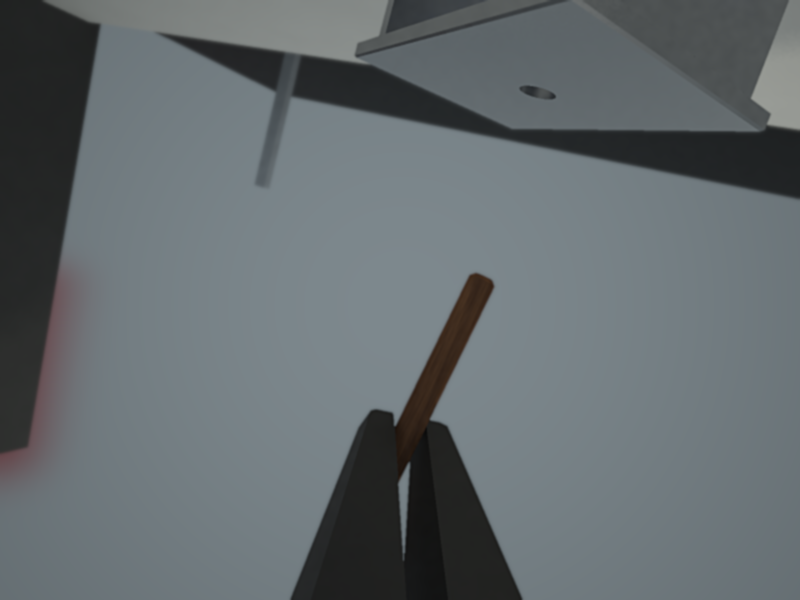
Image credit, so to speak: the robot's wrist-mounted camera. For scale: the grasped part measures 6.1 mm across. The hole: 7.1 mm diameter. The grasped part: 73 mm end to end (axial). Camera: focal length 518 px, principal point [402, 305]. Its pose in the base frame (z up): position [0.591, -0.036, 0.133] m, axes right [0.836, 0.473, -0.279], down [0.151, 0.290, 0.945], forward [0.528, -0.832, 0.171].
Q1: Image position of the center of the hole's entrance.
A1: [537, 92]
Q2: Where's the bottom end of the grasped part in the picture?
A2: [484, 276]
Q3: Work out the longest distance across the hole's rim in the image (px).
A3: 38 px
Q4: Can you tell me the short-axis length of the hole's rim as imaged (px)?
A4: 11 px
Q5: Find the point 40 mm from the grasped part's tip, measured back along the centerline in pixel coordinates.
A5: [402, 442]
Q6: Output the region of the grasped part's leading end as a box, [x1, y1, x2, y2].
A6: [475, 272, 492, 280]
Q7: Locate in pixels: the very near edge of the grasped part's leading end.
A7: [484, 275]
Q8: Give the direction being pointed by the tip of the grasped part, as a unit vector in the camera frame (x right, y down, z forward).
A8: [0.44, -0.90, -0.01]
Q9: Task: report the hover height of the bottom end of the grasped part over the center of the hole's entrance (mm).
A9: 36.8 mm
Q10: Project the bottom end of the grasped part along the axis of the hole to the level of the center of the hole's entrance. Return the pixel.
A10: [539, 104]
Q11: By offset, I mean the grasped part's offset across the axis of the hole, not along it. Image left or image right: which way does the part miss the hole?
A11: Image right
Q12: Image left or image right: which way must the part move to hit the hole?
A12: Image left
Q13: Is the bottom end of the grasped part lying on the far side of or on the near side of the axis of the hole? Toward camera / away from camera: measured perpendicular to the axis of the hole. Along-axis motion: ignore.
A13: Far side
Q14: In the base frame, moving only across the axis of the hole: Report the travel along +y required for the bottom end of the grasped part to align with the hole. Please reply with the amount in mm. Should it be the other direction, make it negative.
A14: 5.3
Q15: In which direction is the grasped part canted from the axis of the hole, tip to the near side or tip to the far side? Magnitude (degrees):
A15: Far side, 11 degrees
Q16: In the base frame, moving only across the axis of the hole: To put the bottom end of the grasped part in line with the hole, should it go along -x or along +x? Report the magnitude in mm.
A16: -x, 5.7 mm
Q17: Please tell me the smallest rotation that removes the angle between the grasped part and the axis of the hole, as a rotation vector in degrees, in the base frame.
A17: [3, 13, 0]
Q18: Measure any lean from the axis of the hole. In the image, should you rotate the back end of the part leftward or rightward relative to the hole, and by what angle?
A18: Rightward, 8°
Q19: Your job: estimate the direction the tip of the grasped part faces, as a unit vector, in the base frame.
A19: [0.23, -0.05, -0.97]
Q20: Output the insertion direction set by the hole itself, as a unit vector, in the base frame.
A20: [0.00, 0.00, -1.00]
